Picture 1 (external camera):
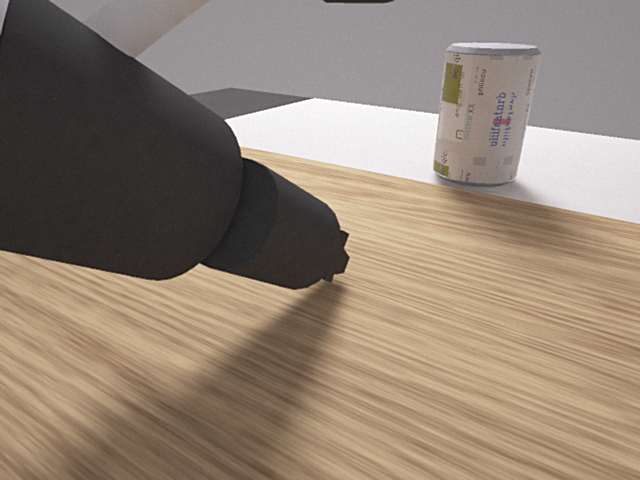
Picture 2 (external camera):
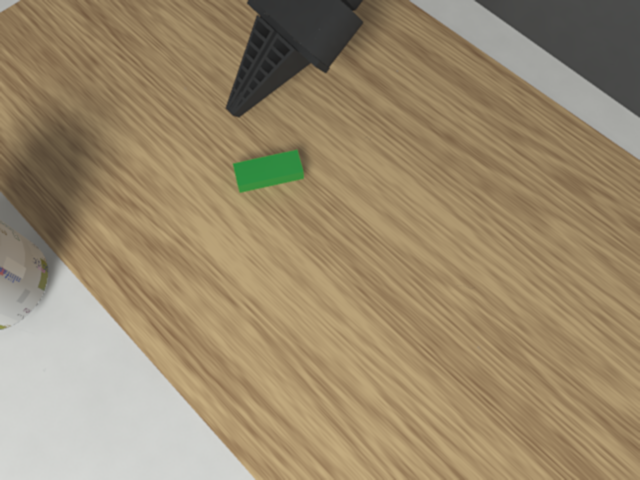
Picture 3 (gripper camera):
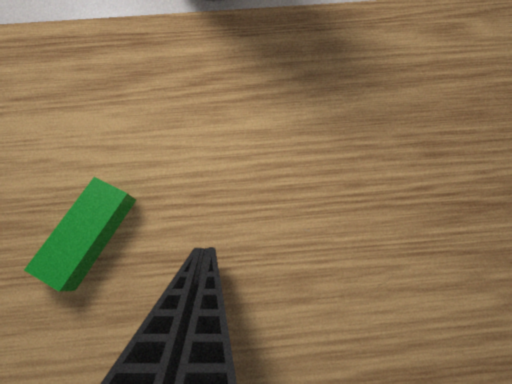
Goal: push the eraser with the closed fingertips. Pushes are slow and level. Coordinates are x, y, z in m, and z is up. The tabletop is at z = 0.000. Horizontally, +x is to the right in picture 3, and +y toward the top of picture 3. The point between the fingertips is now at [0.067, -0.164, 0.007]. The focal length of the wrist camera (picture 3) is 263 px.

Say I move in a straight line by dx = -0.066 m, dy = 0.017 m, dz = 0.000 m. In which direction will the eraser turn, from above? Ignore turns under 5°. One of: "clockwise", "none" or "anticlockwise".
anticlockwise

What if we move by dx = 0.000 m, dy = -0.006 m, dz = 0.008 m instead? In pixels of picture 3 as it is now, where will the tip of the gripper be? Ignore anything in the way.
[202, 264]
